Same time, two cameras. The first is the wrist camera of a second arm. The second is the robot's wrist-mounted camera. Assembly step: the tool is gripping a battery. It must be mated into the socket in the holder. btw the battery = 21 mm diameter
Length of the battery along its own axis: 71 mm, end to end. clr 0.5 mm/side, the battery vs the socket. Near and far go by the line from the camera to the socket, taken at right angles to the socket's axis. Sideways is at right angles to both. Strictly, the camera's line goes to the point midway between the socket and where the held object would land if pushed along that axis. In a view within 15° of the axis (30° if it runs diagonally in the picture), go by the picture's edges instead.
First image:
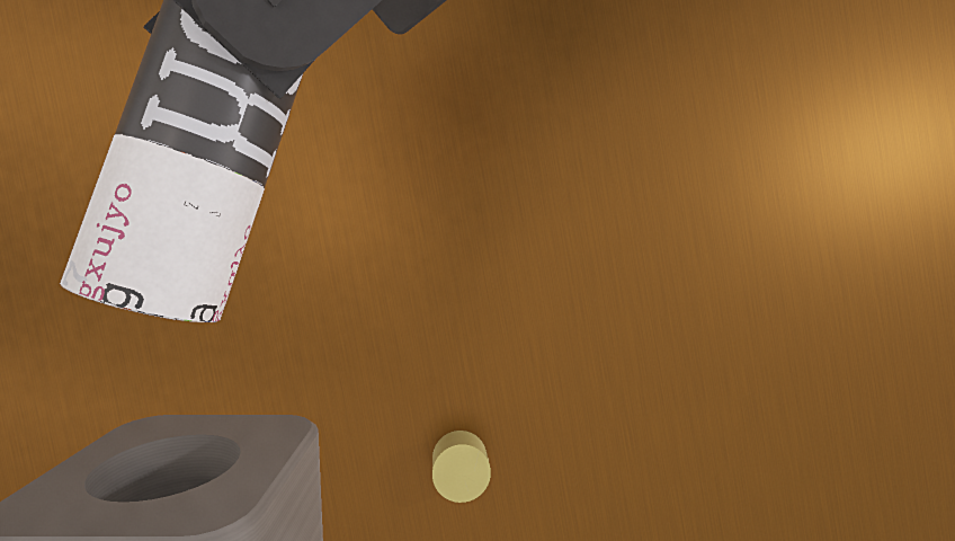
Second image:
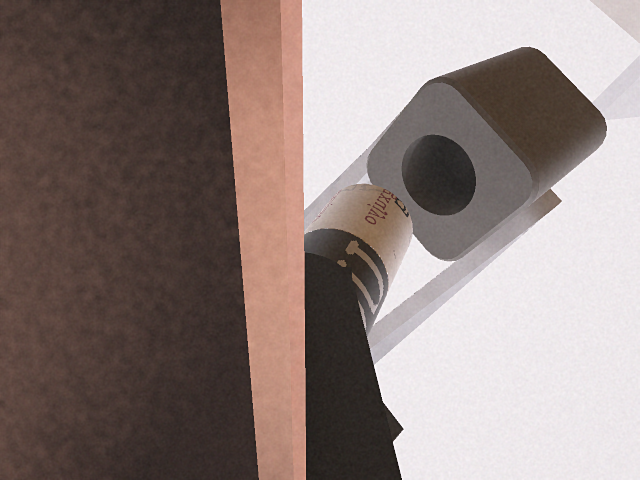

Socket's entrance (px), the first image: [167, 464]
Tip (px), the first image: [144, 303]
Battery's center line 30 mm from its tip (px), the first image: [210, 116]
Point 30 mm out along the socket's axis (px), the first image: [151, 282]
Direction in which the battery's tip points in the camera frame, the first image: [-0.29, 0.95, -0.08]
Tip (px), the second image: [368, 224]
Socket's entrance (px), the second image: [436, 176]
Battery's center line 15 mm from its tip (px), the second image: [348, 257]
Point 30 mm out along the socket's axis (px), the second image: [366, 217]
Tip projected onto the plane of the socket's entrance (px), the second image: [431, 187]
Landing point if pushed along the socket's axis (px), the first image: [159, 475]
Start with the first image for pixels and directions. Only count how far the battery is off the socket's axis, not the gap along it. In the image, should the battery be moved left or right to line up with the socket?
Right
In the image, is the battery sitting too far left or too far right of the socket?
Left
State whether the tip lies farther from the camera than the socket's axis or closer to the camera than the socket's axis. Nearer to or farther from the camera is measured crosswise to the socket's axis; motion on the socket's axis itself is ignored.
Closer
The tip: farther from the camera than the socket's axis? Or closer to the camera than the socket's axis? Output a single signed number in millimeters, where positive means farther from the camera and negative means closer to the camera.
-3.7
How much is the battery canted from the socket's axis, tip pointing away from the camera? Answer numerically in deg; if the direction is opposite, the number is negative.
-1
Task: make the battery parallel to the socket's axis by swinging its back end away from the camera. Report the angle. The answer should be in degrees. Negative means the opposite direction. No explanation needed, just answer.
-1
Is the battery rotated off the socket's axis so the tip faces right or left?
Left
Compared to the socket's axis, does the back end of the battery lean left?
No
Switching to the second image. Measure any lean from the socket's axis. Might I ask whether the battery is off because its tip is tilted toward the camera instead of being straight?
No
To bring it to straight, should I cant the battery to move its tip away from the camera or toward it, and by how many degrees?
Tip toward the camera, 16°
